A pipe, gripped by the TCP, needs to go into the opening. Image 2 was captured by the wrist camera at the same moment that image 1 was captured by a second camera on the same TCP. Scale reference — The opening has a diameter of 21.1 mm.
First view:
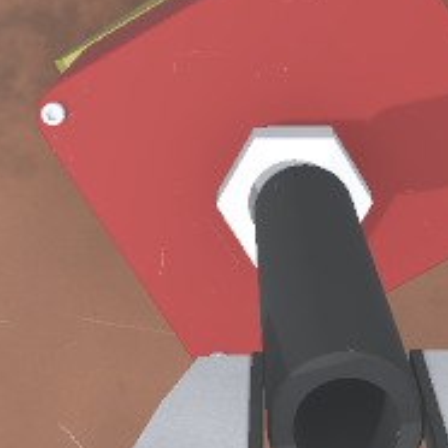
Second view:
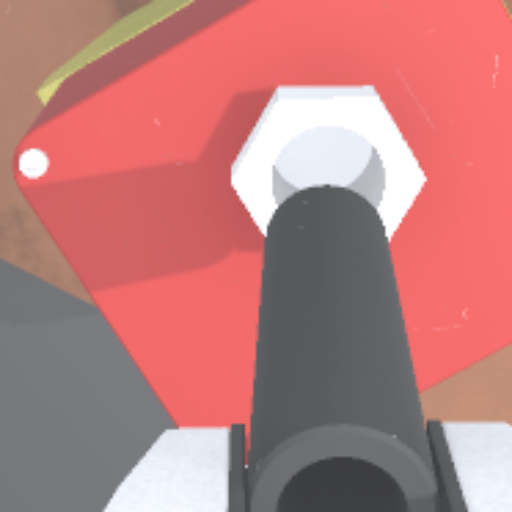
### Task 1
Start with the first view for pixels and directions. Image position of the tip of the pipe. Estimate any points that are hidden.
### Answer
[303, 212]

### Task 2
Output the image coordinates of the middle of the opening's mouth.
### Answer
[294, 203]

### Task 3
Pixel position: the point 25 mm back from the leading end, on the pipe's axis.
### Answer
[312, 257]

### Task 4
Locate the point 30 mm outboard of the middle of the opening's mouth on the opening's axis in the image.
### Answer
[297, 254]

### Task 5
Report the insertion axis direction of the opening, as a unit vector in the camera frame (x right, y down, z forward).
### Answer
[0.00, -0.22, 0.98]

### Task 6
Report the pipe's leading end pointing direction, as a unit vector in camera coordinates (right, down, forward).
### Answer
[-0.03, -0.21, 0.98]

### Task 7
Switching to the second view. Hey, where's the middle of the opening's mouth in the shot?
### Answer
[328, 180]

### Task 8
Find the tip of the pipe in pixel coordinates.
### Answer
[325, 243]

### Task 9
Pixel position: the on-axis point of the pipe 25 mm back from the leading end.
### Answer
[329, 301]

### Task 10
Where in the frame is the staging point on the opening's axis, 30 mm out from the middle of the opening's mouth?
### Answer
[339, 234]

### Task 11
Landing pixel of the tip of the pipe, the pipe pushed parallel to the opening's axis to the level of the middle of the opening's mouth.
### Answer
[320, 208]

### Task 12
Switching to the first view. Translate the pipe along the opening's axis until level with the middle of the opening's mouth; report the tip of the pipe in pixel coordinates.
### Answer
[301, 182]

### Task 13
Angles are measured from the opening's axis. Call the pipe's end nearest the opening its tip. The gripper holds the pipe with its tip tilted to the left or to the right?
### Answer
The tip is tilted to the left.

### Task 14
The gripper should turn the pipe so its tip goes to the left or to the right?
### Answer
So the tip goes to the right.

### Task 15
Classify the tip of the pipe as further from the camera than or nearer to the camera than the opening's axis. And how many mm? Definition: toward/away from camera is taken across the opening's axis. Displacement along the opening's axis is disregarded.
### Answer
5.0 mm nearer

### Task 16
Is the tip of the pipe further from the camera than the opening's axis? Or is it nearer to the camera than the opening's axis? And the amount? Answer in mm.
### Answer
5.0 mm nearer
